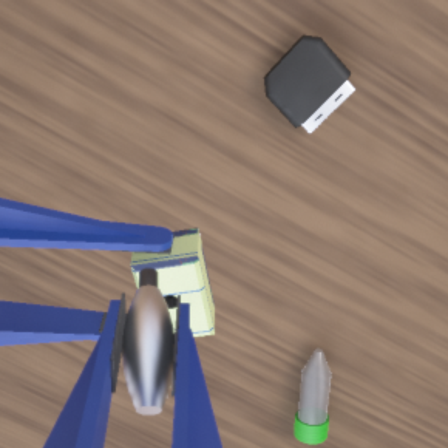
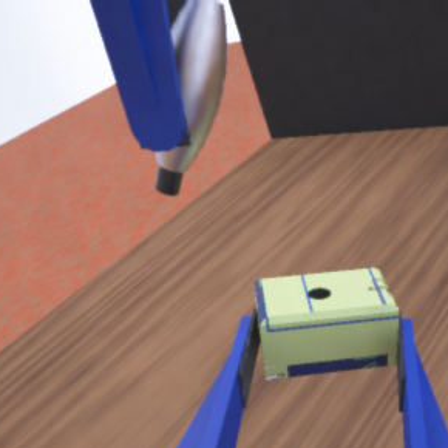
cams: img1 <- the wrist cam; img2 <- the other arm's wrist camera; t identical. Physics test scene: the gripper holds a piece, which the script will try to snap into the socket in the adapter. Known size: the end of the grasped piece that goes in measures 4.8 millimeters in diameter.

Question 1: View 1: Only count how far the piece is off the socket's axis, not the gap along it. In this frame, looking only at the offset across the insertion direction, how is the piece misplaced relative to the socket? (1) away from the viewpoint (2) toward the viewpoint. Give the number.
2
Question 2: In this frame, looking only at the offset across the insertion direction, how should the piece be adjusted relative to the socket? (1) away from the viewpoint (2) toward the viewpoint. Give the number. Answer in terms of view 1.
1
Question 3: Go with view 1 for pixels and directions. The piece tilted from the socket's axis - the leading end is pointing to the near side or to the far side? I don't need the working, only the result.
Near side
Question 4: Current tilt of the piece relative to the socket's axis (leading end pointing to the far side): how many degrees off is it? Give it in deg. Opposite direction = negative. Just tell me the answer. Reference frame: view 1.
-20
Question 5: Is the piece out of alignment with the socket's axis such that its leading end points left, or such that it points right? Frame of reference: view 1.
Left
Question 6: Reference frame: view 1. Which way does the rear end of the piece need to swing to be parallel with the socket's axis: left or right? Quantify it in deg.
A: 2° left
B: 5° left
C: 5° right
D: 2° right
B
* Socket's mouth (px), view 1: (170, 302)
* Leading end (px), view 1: (148, 273)
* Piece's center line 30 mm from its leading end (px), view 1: (148, 386)
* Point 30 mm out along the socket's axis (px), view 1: (165, 371)
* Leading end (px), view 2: (166, 190)
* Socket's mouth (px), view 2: (319, 293)
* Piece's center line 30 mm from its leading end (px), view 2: (200, 33)
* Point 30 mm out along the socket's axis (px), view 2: (314, 162)
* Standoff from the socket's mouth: 0.0260 m
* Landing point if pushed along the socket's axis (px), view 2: (186, 302)
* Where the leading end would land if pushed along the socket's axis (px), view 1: (155, 216)
